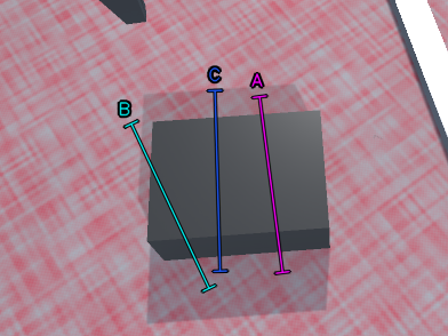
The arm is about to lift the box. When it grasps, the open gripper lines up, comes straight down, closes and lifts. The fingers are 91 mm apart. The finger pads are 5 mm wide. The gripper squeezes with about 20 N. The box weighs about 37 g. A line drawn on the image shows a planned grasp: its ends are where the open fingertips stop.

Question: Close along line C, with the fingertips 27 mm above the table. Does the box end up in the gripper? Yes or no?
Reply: Yes
